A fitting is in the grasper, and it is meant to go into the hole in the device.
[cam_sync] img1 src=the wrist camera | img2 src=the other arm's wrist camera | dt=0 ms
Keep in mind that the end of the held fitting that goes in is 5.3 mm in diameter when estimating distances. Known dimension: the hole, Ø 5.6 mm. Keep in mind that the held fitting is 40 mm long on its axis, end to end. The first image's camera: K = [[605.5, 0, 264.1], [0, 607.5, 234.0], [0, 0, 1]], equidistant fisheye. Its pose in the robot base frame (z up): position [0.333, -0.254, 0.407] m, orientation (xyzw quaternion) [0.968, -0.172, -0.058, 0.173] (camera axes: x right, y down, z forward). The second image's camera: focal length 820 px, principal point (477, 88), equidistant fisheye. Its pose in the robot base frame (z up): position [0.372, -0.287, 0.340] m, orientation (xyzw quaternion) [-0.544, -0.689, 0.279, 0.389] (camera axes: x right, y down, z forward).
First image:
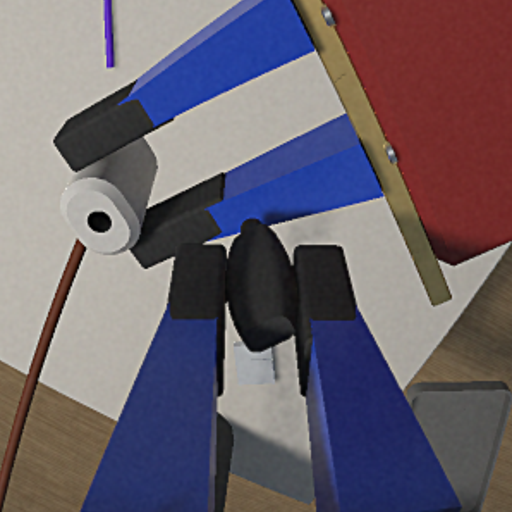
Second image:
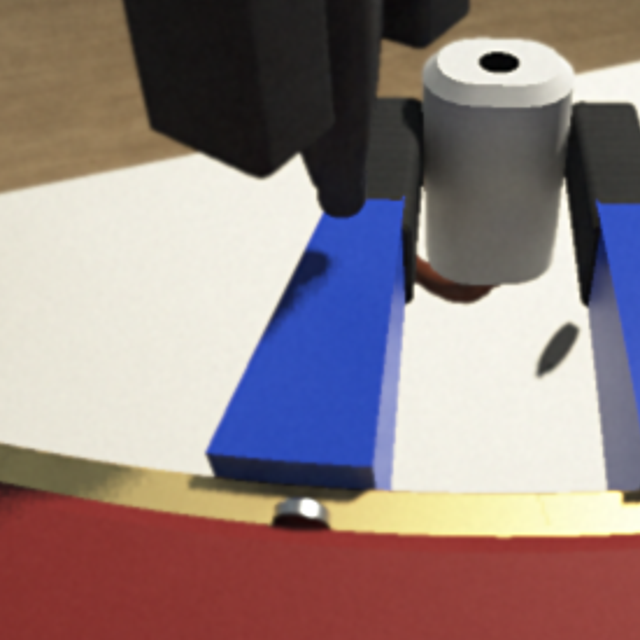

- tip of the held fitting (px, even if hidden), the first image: (251, 227)
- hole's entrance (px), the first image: (99, 221)
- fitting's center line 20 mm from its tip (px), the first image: (258, 272)
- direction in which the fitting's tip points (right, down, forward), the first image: [-0.08, -0.45, 0.89]
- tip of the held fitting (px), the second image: (341, 203)
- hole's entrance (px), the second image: (499, 62)
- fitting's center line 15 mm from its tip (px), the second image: (336, 92)
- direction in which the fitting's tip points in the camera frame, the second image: [-0.08, 0.79, 0.61]
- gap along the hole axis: 0.4 mm
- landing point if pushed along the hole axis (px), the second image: (342, 206)
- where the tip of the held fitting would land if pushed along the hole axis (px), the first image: (251, 226)
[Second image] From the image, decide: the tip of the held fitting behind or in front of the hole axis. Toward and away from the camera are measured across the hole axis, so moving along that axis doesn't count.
in front
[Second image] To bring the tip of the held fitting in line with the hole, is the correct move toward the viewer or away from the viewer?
away
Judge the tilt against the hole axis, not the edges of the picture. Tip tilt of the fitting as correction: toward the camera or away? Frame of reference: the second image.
As correction, the tip should be tilted 5° toward the camera.
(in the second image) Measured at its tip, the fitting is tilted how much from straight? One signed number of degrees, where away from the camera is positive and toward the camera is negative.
+5°
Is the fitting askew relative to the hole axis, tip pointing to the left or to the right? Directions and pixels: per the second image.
left
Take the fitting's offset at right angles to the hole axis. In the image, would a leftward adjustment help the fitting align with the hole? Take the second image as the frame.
No
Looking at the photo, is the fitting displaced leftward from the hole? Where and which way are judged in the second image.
Yes
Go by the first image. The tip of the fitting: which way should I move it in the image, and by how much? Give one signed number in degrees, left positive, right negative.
-2°
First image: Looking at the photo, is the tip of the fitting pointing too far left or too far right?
It's pointing too far left.
